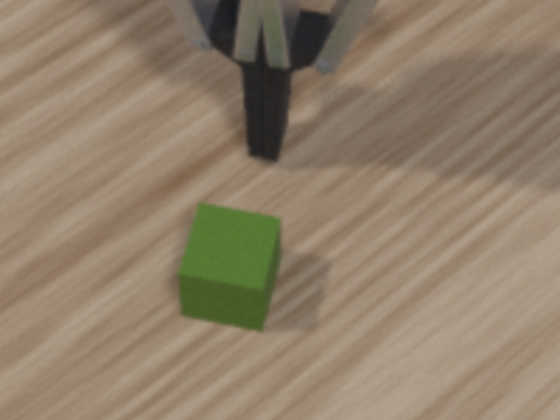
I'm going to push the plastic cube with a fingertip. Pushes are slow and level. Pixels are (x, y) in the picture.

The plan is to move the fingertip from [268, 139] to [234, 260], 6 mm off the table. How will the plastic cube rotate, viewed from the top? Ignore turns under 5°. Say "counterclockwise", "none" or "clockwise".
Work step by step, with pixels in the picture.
In the picture, it goes mostly down.
The center of mass is at [230, 267]. Projected to the push's height, it's at [231, 279].
The push's line passes through the center of mass.
Pushing down, through the center of mass, slides it with almost no turn.
Answer: none
